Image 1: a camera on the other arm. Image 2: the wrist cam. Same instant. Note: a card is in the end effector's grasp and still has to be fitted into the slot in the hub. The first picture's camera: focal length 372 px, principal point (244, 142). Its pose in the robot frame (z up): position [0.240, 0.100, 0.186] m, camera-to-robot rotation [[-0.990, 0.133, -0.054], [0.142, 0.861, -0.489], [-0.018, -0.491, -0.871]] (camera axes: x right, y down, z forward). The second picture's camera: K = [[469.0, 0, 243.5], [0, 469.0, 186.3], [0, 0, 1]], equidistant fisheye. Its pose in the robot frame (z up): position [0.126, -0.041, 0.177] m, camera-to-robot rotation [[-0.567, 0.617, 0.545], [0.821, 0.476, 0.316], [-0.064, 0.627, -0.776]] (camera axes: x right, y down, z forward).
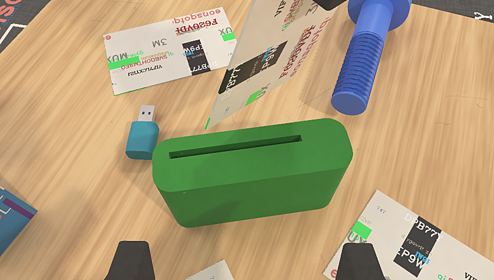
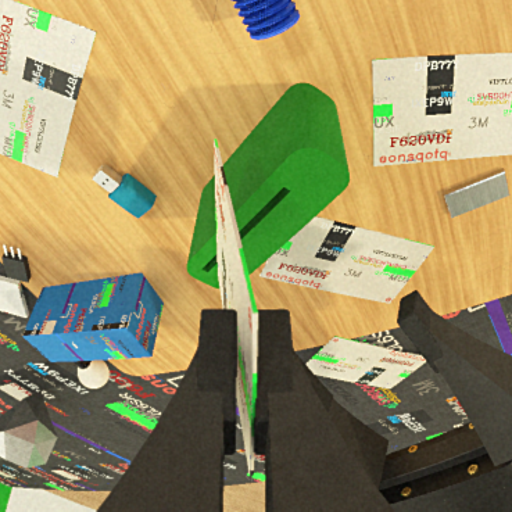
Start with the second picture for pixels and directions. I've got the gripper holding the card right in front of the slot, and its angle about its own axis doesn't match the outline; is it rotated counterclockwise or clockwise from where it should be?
It's rotated 34.2° counterclockwise from where it should be.
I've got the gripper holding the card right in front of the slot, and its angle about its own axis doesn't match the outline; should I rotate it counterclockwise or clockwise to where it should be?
Rotate it 34.2° clockwise.
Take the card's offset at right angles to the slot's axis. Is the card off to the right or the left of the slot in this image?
The left
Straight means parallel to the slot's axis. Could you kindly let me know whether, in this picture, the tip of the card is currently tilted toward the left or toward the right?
The tip is tilted toward the left.
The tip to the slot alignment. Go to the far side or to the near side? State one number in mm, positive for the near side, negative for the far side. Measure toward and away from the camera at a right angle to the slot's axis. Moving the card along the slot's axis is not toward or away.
-16.8
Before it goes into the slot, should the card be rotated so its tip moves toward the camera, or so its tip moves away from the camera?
It should be rotated so its tip moves toward the camera.
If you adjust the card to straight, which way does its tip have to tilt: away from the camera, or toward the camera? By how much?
Toward the camera, 14.8 degrees
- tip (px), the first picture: (253, 100)
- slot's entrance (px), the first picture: (235, 146)
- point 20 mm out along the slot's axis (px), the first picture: (233, 120)
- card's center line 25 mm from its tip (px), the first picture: (273, 61)
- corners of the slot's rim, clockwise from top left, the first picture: (168, 152), (300, 134), (302, 141), (169, 159)
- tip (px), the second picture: (217, 211)
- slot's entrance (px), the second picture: (242, 233)
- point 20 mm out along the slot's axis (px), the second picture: (238, 273)
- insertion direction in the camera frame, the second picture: [0.06, -0.63, 0.78]
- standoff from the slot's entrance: 7.6 mm
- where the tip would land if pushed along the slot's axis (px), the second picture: (219, 197)
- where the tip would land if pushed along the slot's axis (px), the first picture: (253, 110)
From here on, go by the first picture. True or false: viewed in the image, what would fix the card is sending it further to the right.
False
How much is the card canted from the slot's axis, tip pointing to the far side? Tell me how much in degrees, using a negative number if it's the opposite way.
-0.5
